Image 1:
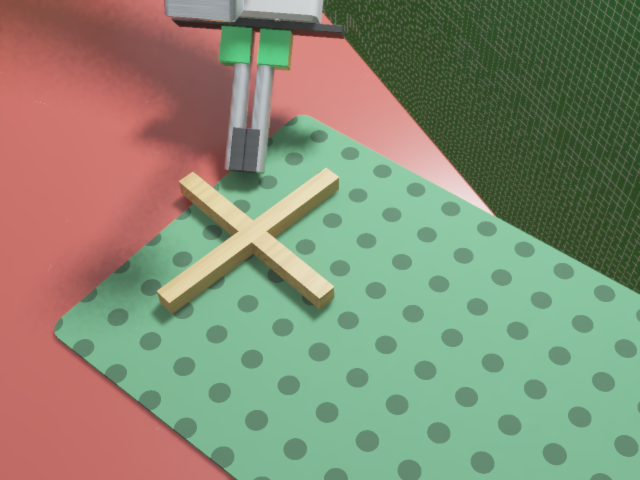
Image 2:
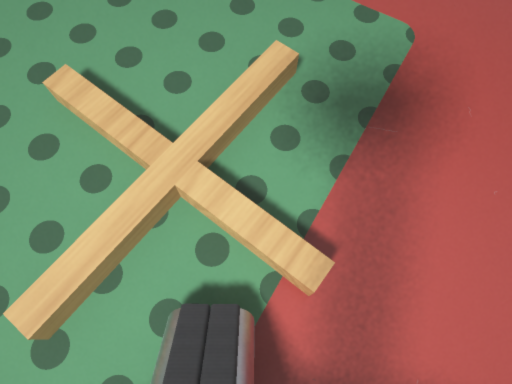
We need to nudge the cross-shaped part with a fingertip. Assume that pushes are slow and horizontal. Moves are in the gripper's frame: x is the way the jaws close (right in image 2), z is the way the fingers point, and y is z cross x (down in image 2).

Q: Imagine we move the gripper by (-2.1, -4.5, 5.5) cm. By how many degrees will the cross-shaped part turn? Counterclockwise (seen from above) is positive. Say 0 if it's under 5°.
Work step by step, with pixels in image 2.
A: The push goes from (211, 320) to (172, 151).
In image 2, it goes mostly up.
The center of mass is at (177, 170).
The push's line passes through the center of mass.
Pushing up, through the center of mass, slides it with almost no turn.
Answer: 0
